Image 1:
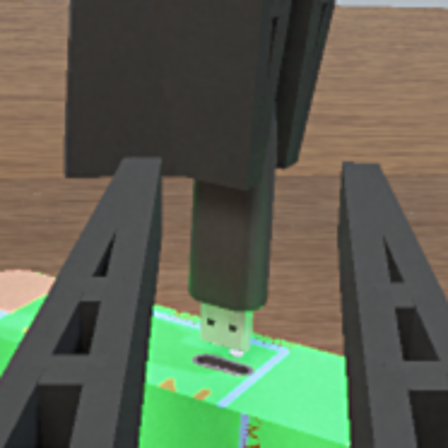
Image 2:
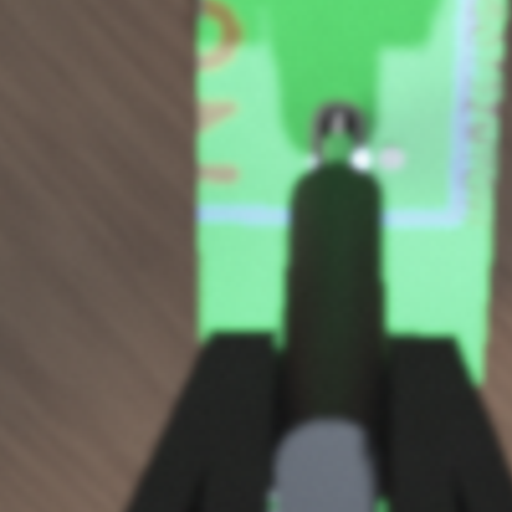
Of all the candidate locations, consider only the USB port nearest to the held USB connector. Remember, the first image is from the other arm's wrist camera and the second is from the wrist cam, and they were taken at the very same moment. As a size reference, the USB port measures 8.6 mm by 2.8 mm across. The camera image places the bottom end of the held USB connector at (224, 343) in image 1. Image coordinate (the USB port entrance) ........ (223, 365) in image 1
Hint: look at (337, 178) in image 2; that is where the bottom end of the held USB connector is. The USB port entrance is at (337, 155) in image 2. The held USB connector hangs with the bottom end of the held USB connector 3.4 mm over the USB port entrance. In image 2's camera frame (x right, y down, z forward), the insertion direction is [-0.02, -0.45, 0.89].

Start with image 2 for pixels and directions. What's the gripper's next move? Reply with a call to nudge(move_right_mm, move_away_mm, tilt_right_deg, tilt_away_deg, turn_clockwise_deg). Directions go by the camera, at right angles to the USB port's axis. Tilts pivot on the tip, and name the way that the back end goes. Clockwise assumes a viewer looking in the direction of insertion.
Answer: nudge(0.0, -0.1, 0, 0, 0)
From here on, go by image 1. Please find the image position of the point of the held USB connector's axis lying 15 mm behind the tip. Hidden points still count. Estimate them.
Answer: (230, 246)
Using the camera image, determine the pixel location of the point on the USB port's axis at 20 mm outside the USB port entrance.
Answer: (230, 236)
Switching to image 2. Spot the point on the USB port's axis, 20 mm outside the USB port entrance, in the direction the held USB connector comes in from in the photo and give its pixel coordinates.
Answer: (334, 300)
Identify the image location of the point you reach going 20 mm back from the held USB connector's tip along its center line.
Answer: (333, 329)
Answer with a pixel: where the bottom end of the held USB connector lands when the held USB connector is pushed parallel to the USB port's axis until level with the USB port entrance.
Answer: (338, 155)
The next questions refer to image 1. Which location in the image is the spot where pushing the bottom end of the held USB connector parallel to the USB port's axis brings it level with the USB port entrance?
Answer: (223, 365)
